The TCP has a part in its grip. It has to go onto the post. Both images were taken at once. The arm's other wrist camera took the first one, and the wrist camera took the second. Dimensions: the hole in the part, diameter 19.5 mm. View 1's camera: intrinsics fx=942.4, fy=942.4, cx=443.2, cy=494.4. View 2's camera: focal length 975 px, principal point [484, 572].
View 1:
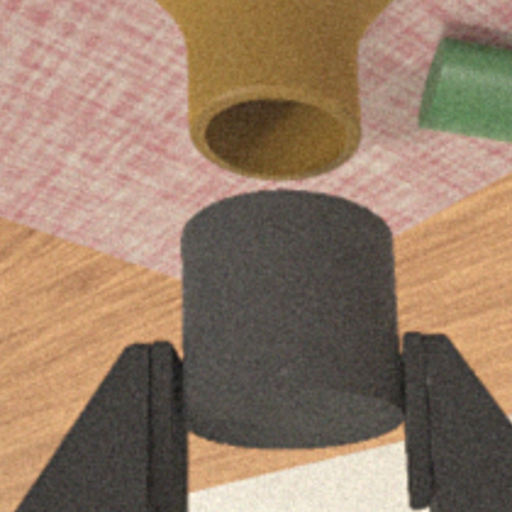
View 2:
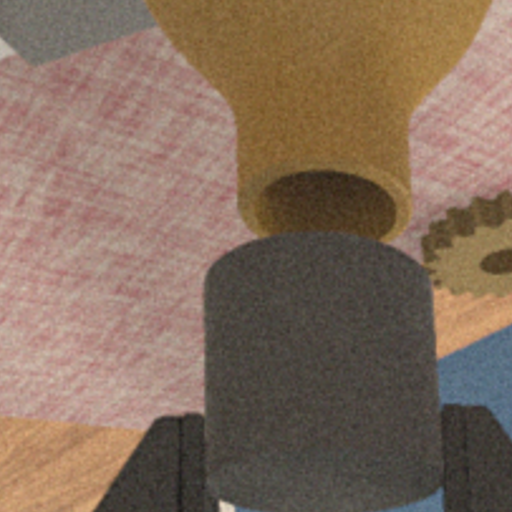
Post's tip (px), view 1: [276, 139]
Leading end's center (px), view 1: [289, 241]
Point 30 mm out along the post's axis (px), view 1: [287, 407]
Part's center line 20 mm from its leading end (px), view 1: [295, 418]
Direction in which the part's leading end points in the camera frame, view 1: [-0.07, -0.98, 0.19]
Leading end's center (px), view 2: [320, 290]
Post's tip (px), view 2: [326, 213]
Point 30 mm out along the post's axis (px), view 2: [336, 483]
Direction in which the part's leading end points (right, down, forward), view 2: [-0.07, -0.98, 0.19]
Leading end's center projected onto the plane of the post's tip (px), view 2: [317, 198]
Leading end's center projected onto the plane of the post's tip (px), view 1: [285, 153]
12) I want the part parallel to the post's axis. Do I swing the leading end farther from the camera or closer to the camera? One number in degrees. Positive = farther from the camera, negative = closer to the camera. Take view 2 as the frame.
1
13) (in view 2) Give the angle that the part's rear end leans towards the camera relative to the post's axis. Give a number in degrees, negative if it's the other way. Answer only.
-1
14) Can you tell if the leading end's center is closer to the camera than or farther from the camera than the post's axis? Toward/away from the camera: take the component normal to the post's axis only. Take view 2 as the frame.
Closer
